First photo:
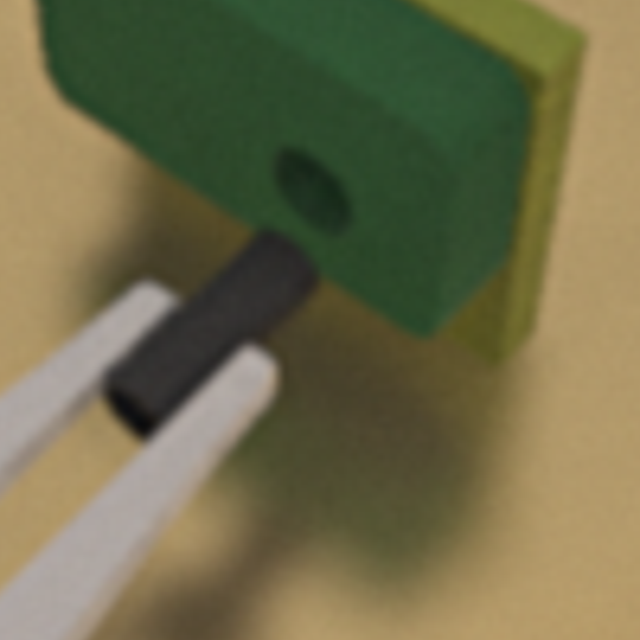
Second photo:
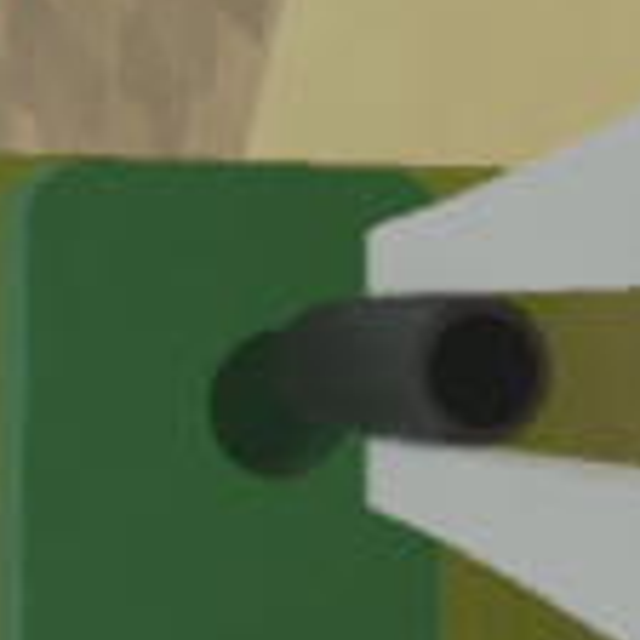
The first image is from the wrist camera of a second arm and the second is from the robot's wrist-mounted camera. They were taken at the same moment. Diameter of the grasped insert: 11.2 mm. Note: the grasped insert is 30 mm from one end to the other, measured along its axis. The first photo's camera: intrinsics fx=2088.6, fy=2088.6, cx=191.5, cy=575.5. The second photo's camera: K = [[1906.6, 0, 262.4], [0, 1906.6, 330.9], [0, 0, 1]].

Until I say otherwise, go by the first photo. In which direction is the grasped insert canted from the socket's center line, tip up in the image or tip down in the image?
up

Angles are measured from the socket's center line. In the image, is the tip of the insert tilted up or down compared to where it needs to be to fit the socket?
up

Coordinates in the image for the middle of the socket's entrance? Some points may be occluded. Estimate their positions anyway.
[312, 192]

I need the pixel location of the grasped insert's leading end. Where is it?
[286, 263]

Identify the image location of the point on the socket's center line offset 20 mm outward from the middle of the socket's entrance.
[209, 286]

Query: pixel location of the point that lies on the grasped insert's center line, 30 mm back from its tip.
[134, 415]

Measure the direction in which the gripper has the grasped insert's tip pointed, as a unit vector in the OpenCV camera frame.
[0.64, -0.68, 0.37]

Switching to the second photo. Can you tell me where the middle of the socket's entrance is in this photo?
[281, 403]

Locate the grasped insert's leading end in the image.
[336, 364]

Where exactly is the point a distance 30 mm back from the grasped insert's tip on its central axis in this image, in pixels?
[482, 370]

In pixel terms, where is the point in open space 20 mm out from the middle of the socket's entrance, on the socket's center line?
[361, 422]

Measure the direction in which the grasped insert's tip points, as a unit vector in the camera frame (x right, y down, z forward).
[-0.31, 0.00, 0.95]

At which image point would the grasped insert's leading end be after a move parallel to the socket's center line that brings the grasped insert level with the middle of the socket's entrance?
[297, 357]

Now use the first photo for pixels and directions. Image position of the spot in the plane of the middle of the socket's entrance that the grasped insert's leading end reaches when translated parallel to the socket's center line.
[336, 216]

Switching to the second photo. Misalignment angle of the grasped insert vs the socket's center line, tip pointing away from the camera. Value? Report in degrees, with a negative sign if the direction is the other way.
1

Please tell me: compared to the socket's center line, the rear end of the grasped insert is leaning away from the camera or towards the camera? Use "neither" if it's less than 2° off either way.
neither
